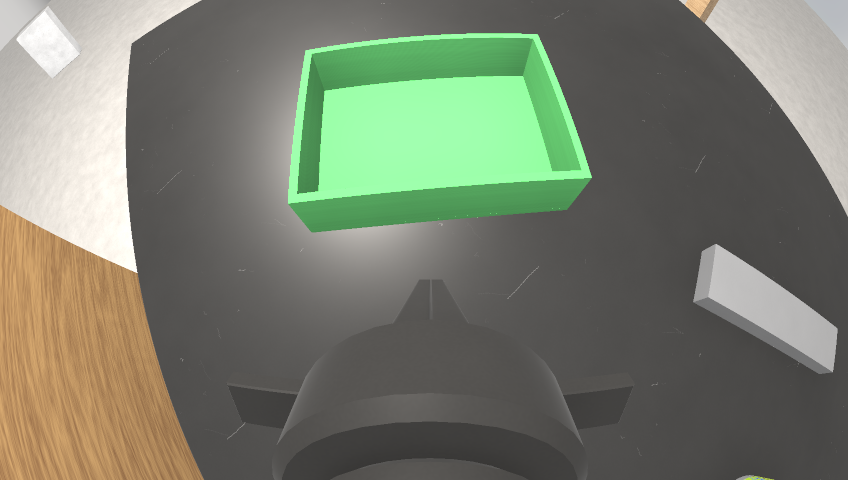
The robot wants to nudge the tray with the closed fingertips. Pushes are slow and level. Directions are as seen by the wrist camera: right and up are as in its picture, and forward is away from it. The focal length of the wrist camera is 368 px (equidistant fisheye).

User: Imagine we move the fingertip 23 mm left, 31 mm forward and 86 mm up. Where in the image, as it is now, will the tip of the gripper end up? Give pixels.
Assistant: (385, 118)

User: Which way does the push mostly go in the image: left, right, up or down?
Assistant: up

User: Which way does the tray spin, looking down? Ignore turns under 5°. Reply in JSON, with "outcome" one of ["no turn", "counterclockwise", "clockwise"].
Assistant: {"outcome": "clockwise"}
